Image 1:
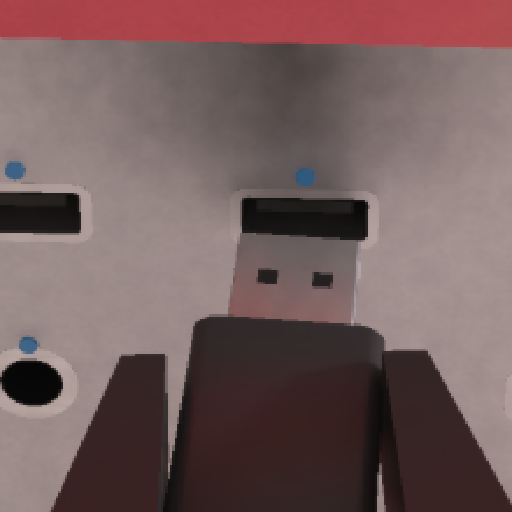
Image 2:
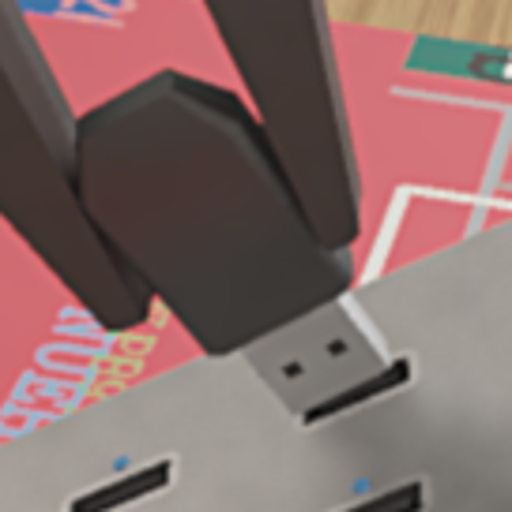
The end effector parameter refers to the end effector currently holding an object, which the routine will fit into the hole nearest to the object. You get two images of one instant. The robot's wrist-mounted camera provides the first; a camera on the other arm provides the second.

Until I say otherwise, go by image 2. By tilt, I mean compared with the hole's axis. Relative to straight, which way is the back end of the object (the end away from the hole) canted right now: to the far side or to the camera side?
Camera side
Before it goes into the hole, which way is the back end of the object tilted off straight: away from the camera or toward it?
The back end is tilted 5° toward the camera.
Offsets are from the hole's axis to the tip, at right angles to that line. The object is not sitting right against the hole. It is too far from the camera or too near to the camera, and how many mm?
Too near to the camera, by 1.4 mm.
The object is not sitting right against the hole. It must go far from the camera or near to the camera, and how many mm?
Far from the camera, by 1.4 mm.
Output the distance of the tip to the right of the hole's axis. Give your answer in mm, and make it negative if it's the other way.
-0.8
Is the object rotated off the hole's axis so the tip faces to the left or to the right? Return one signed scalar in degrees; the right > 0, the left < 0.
5
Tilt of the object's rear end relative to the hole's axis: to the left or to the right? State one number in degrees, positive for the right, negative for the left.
-5
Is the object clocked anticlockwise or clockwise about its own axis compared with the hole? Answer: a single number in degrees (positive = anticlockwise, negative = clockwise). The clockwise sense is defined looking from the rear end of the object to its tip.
0
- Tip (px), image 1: (299, 250)
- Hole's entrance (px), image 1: (304, 218)
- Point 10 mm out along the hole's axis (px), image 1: (303, 286)
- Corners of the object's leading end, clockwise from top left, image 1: (239, 230), (360, 238), (359, 270), (240, 262)
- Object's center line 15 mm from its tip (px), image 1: (286, 371)
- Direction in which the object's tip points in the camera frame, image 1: [0.10, -0.55, 0.83]
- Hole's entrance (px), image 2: (356, 391)
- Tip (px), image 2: (340, 380)
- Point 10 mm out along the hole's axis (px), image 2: (312, 320)
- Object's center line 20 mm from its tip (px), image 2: (239, 251)
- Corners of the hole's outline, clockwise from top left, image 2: (302, 400), (408, 354), (411, 381), (303, 427)
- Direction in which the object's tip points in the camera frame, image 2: [0.48, 0.61, 0.63]
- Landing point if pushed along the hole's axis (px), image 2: (353, 400)
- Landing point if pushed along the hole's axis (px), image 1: (300, 231)
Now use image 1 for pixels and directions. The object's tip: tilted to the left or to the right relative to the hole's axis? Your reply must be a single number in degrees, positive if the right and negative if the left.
4
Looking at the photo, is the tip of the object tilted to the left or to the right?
To the right.
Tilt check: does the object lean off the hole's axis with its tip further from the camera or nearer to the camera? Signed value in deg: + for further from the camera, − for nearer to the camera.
-7
